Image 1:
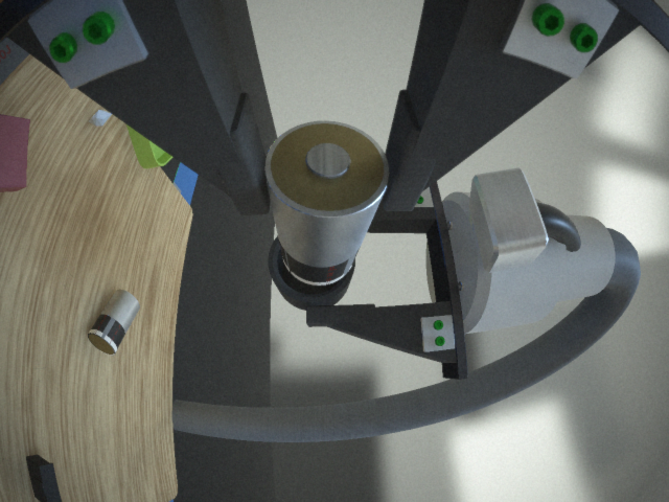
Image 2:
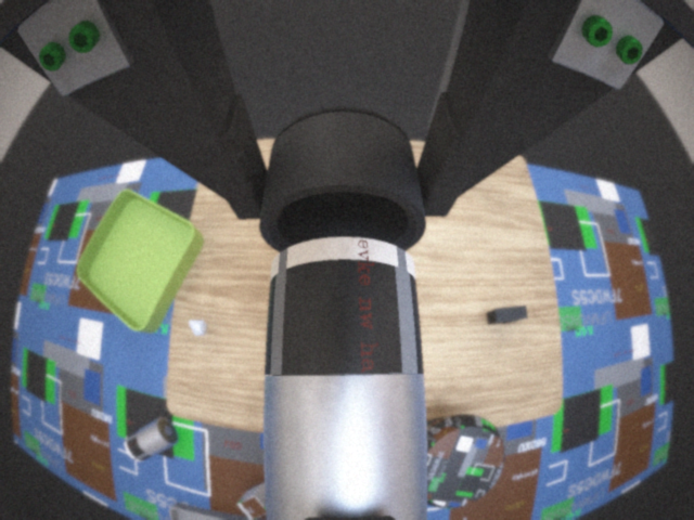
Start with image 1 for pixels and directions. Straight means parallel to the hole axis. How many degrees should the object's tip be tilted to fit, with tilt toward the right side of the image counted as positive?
3°

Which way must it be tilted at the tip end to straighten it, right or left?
right

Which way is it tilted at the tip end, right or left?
left

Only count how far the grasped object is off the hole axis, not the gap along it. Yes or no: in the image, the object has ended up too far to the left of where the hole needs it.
No

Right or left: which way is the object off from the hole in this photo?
It's off to the right.
